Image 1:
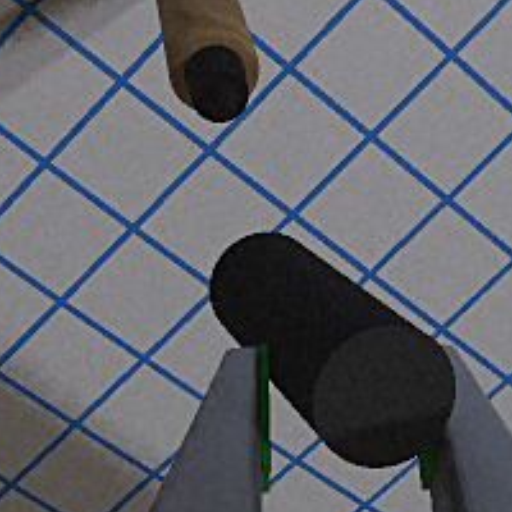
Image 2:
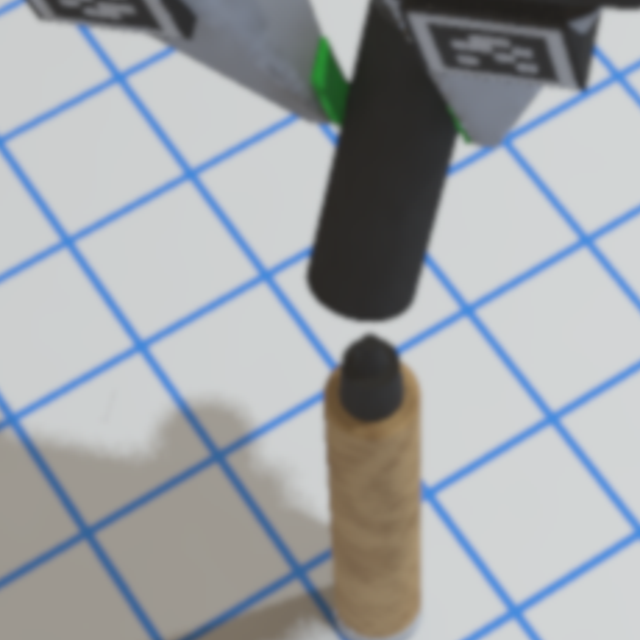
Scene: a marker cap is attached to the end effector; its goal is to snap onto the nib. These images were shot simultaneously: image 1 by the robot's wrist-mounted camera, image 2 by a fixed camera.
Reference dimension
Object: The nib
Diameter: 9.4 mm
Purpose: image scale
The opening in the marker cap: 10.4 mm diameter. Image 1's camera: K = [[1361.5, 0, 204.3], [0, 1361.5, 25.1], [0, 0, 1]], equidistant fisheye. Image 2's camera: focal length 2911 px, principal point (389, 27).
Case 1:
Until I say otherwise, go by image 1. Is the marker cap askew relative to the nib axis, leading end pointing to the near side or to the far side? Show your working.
Leading end at (264, 286)
30 mm back along its center line: (335, 351)
If it were straight, that would be at (299, 432)
The difference has a component of 60.4 px to the near side
At about 7.38 px/mm, that's 60.4 / 7.38 = 8.2 mm
Its tail end leans asin(8.2 / 30) = 16° that way, so its leading end points to the far side
Final answer: far side

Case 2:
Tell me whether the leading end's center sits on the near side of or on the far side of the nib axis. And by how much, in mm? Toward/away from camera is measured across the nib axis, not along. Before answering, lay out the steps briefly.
Image 1: leading end at (264, 286), nib at (224, 113)
Image 2: leading end at (360, 284), nib at (370, 341)
Let g be the gap along the axis, d the offset away from image 1's camera, and s the offset to the right in image 1
s ≈ -0.4 mm
In image 1 it looks 22.4 mm out along the axis: 0.43 g + 0.9 d = 22.4
In image 2 it looks 7.1 mm out along the axis: 0.49 g - 0.87 d - 0.05 s = 7.1
Solving: g = 31.7 mm, d = 9.7 mm
Final answer: far side, 9.7 mm

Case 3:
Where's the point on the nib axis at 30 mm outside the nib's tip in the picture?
(249, 214)

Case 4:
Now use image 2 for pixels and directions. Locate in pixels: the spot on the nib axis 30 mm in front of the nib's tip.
(366, 225)

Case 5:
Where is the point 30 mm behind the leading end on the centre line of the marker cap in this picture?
(405, 105)

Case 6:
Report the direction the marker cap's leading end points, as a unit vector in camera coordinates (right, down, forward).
[-0.18, 0.77, 0.61]

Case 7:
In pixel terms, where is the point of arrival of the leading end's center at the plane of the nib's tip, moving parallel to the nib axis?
(365, 404)

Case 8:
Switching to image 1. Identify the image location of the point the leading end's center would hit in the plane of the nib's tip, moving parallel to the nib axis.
(236, 172)

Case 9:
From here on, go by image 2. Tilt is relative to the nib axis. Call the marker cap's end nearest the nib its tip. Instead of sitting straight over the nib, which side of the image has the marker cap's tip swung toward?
Left
